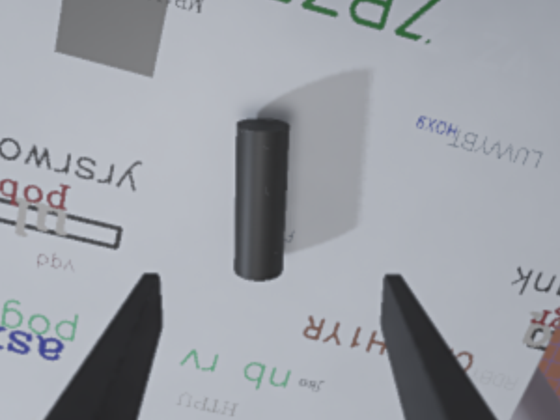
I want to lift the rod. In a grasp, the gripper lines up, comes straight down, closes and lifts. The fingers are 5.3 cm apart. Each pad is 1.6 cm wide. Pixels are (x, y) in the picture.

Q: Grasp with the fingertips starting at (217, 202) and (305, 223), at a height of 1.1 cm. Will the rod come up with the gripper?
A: Yes
